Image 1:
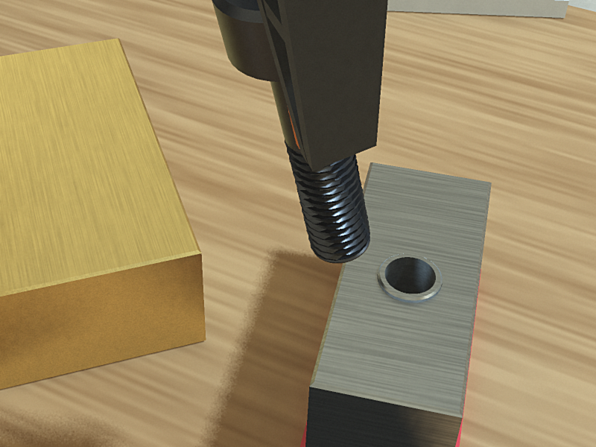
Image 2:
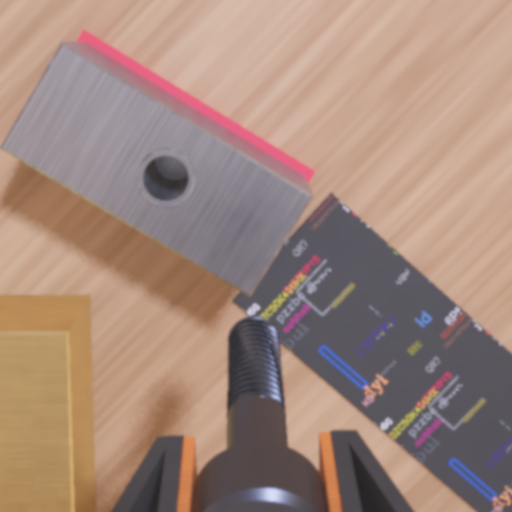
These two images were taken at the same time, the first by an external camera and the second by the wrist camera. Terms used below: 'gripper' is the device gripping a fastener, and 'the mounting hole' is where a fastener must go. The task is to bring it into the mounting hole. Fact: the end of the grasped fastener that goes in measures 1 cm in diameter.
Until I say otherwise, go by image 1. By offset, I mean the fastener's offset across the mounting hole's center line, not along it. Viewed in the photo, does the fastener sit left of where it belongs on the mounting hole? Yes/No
Yes
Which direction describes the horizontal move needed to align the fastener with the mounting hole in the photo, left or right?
Right
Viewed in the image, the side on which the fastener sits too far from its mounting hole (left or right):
Left
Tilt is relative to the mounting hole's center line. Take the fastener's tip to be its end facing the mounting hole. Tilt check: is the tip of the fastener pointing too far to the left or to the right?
right
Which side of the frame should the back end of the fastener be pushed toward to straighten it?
Right
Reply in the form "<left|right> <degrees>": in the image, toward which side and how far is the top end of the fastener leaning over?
left 11.0
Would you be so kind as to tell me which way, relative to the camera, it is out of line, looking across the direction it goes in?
Toward the camera
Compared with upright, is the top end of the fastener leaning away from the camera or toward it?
toward
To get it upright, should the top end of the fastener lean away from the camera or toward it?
away
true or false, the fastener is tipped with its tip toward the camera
false
